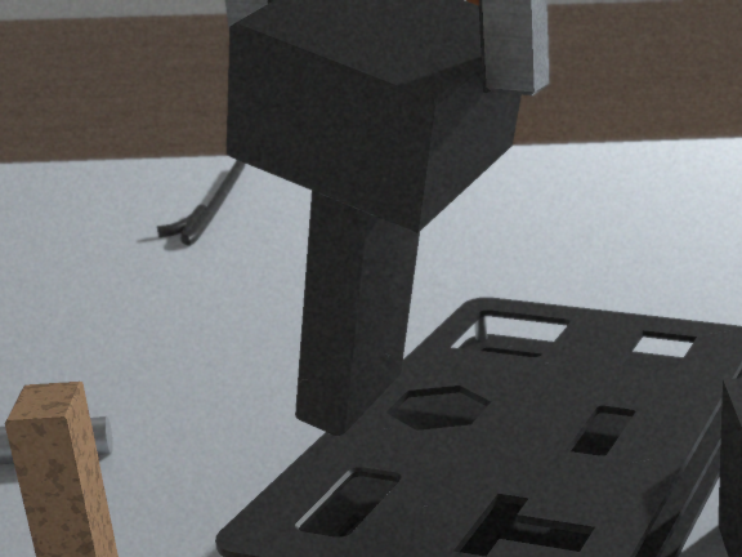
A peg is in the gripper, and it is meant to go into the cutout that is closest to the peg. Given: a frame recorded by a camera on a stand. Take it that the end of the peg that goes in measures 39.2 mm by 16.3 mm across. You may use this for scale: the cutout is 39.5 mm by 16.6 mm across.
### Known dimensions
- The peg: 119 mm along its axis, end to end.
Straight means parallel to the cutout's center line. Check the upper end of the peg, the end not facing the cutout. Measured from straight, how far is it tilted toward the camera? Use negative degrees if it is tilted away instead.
15°
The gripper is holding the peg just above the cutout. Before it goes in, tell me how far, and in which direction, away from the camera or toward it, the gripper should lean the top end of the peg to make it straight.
15 degrees, away from the camera
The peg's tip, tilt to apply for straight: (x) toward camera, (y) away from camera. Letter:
x
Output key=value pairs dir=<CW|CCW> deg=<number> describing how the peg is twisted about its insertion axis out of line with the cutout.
dir=CW deg=3
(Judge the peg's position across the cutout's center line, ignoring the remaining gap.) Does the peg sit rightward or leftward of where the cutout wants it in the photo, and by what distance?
Rightward, 3 mm
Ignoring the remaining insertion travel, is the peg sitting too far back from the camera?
Yes.
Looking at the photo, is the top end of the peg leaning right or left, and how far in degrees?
Right, 9°
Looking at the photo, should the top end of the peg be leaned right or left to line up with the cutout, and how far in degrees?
Left, 9°
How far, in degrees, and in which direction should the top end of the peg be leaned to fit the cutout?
9° to the left
